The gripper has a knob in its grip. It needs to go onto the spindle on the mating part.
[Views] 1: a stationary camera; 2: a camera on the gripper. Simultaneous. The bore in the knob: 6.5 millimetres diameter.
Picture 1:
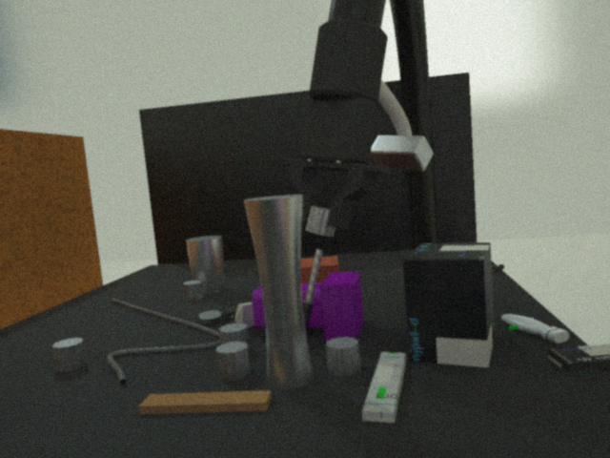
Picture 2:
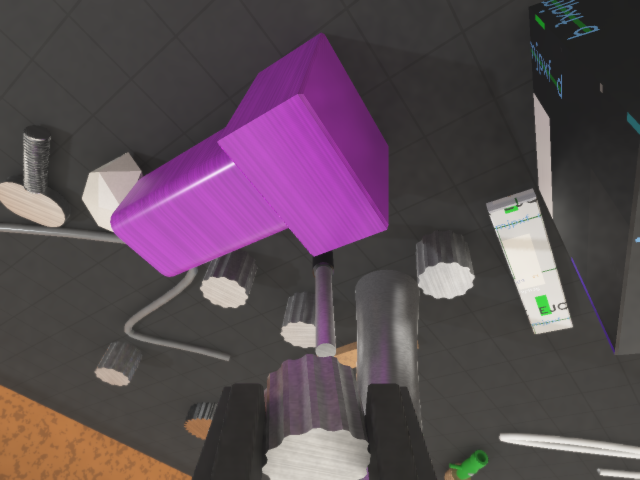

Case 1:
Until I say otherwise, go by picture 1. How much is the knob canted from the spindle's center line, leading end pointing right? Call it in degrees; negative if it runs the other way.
-1
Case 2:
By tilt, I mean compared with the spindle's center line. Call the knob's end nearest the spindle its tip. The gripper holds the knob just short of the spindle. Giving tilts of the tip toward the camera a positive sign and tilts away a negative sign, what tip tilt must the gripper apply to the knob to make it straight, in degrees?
+6°
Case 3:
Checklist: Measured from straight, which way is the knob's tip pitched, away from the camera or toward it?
The tip is pitched 6° away from the camera.
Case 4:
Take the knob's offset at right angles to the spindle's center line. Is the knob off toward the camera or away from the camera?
away from the camera
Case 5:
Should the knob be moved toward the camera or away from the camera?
toward the camera
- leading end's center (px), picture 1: [319, 232]
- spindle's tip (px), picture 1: [319, 249]
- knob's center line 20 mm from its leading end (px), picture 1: [324, 210]
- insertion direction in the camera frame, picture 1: [-0.21, 0.98, 0.00]
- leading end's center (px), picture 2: [311, 388]
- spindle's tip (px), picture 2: [325, 351]
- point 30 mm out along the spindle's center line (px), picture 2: [328, 438]
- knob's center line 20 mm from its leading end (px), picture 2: [317, 458]
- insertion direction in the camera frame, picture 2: [-0.01, -0.44, 0.90]
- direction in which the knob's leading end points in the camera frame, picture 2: [-0.09, -0.49, 0.87]
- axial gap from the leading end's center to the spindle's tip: 14.3 mm
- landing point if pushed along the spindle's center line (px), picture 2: [311, 352]
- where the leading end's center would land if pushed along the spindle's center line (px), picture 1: [316, 249]
